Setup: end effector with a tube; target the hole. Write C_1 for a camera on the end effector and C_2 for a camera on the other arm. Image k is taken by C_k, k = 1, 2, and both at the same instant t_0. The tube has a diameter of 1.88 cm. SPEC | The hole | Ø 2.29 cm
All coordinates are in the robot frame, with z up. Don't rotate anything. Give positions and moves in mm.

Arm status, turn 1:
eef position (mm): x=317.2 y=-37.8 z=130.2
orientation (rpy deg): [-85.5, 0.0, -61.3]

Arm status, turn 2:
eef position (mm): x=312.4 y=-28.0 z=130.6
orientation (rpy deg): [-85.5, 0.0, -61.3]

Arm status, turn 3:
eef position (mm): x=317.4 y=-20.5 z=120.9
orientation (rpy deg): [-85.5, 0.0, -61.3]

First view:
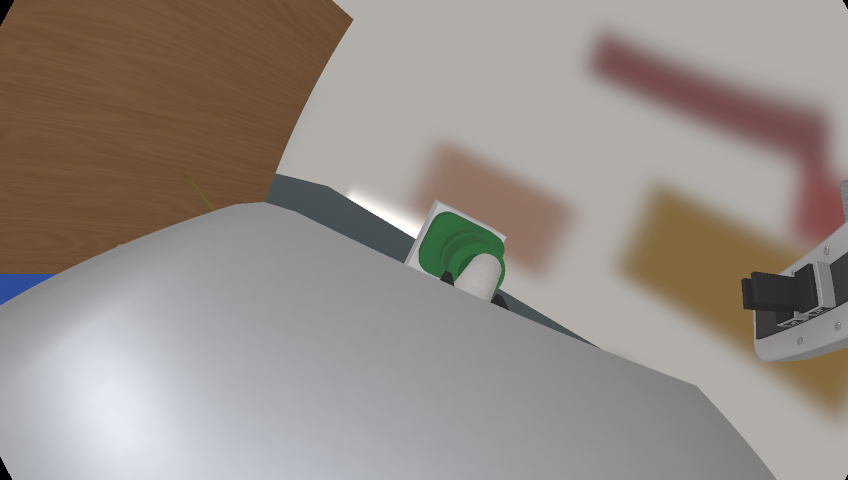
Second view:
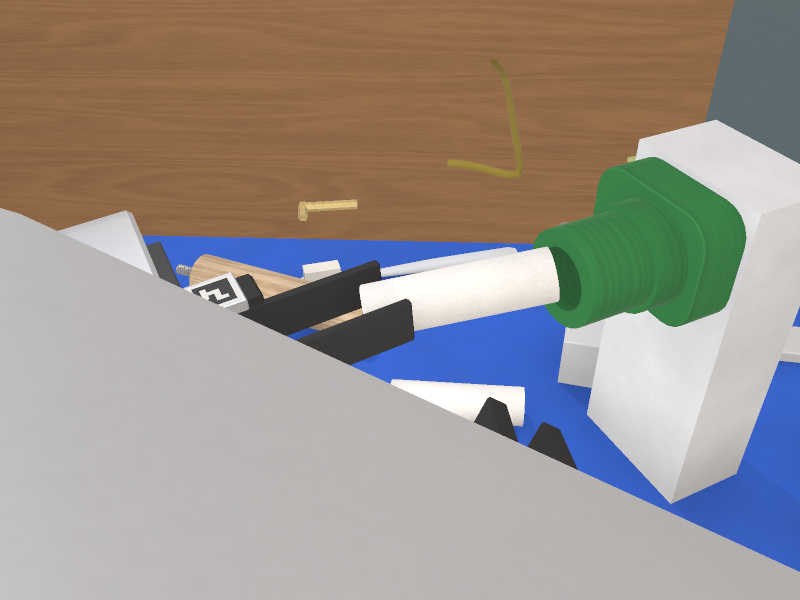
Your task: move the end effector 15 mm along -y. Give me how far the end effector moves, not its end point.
x=0.0 y=-15.0 z=0.0
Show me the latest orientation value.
[-85.5, 0.0, -61.3]
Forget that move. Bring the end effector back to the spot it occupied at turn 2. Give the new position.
x=312.4 y=-28.0 z=130.6
